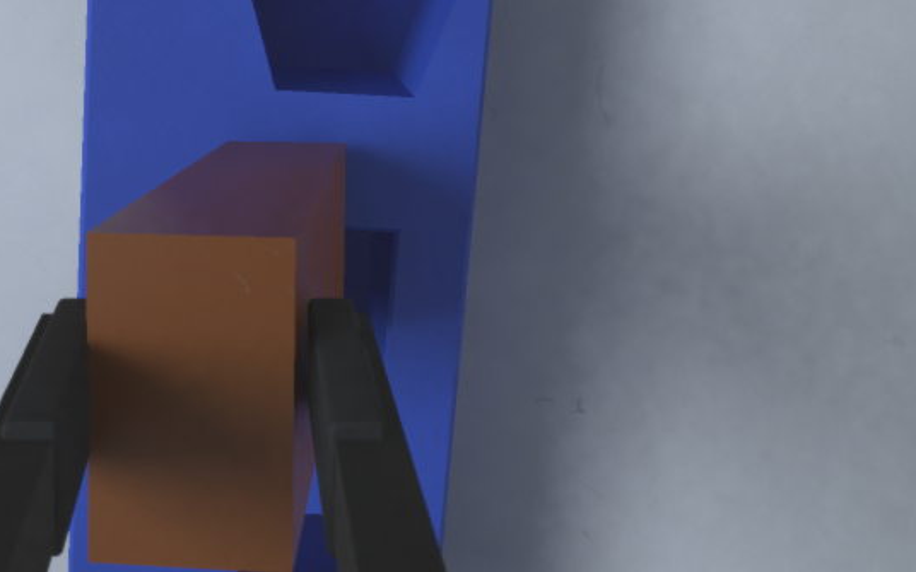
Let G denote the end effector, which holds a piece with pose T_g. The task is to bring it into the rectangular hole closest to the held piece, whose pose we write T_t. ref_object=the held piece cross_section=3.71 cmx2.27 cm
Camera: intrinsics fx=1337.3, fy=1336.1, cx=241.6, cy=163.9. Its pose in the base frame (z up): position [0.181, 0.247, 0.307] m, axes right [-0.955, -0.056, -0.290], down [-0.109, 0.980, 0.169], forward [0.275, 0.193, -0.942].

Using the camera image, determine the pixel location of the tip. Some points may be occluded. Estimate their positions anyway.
(285, 237)
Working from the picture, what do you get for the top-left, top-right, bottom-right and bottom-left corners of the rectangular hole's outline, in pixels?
(275, 226), (394, 233), (380, 415), (264, 408)
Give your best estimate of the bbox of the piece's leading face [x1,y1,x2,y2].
[226, 141, 345, 333]
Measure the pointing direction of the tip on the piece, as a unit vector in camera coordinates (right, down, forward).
[0.12, -0.10, 0.99]
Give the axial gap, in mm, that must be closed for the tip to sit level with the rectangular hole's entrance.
3 mm
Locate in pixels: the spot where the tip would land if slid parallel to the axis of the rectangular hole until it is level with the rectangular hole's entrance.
(284, 233)
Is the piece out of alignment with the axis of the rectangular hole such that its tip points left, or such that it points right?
right
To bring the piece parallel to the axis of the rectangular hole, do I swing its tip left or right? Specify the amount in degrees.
6.1 degrees left
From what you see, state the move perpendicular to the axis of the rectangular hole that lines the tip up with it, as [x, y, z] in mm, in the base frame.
[-9.4, 17.5, -2.8]
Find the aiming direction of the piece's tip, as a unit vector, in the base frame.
[0.16, 0.08, -0.98]
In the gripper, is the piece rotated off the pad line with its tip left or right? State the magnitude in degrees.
7.1 degrees right
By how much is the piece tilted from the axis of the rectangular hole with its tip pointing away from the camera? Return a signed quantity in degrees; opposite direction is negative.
+6.3
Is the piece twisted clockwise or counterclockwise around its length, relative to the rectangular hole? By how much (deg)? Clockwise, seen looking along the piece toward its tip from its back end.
3.2 degrees counterclockwise
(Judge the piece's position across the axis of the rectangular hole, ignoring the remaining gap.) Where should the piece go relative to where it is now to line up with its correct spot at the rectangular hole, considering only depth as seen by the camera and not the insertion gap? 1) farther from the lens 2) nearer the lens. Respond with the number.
1
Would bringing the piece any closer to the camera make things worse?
Yes
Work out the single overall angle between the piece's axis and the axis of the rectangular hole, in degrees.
8.7
